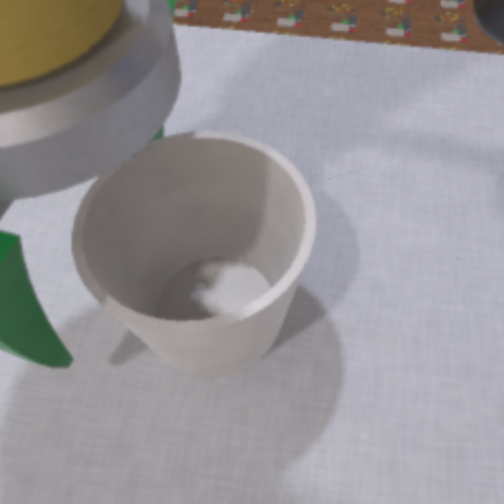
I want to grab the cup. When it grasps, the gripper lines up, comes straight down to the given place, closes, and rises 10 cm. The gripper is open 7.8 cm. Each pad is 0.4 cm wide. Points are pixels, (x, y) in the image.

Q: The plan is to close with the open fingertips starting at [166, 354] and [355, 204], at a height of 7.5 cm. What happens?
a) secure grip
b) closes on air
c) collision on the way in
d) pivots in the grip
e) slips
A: b
